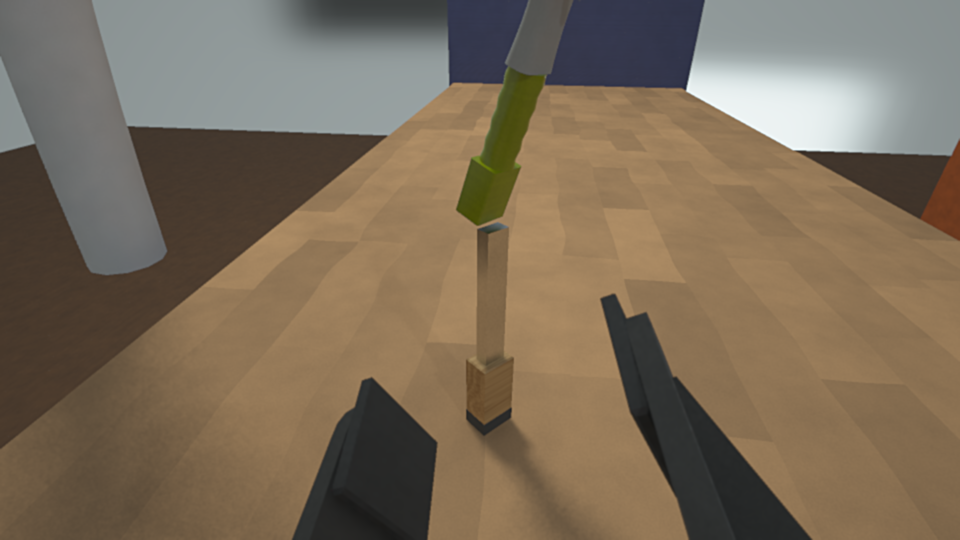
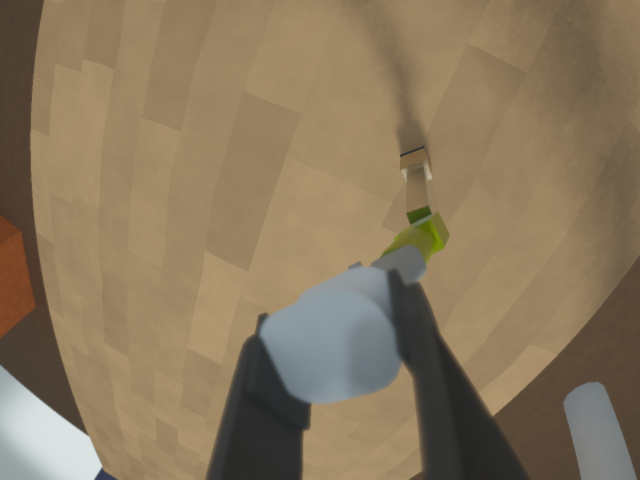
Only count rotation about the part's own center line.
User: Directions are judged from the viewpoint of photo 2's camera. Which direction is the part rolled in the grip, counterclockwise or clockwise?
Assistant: counterclockwise
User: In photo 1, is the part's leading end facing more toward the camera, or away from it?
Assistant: away
